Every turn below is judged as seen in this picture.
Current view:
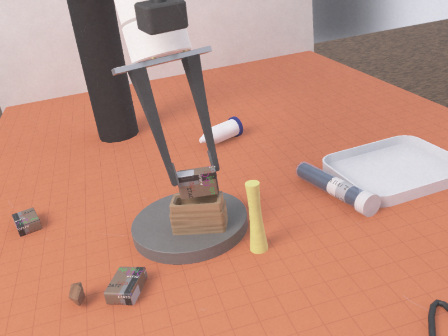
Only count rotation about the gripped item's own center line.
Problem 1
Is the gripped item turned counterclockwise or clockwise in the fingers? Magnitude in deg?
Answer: Clockwise, 26°

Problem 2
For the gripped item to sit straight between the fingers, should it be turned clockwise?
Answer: No
